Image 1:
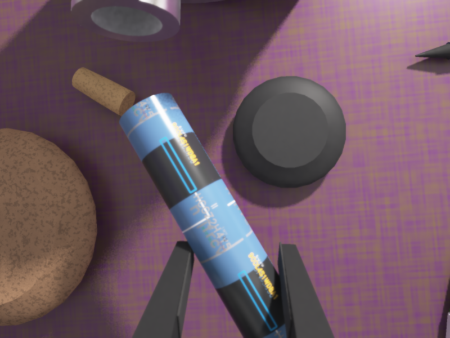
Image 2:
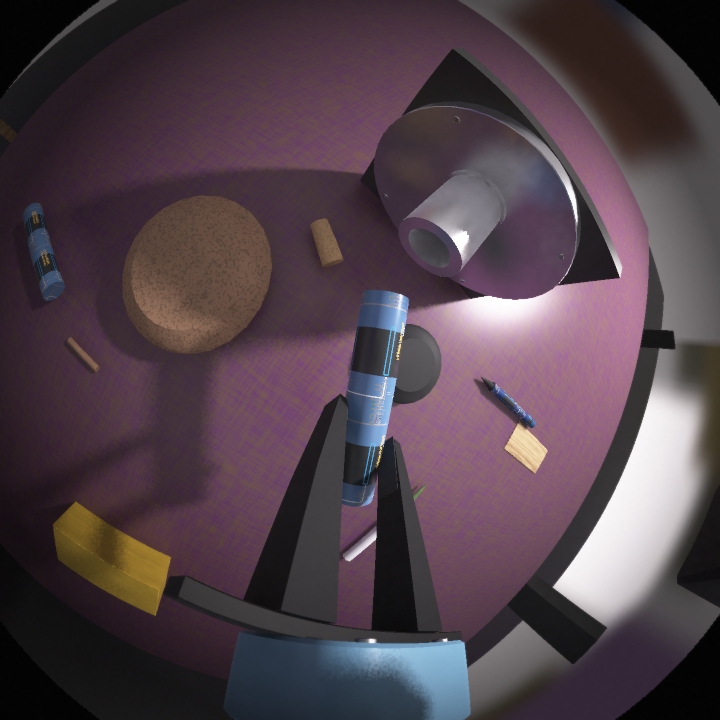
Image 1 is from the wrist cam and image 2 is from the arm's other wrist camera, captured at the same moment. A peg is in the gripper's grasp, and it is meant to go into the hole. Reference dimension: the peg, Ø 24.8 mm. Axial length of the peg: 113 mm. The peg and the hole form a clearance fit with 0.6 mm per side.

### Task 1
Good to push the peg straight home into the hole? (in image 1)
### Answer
No. Swing the peg's tail end 30° left and 13° farther from the camera, pivoting on its tip. Shift the peg 8.3 mm left and 13.3 mm closer to the camera. Then push it straight in.
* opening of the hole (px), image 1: (127, 22)
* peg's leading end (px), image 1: (146, 110)
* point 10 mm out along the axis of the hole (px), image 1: (126, 48)
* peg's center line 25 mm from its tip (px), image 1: (176, 160)
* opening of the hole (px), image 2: (428, 248)
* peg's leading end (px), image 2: (385, 296)
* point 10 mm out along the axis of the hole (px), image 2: (418, 260)
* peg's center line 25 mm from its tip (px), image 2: (378, 342)
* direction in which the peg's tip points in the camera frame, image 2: [0.17, -0.99, -0.02]
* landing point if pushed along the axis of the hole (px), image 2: (419, 260)
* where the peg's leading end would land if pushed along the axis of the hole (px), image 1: (148, 37)
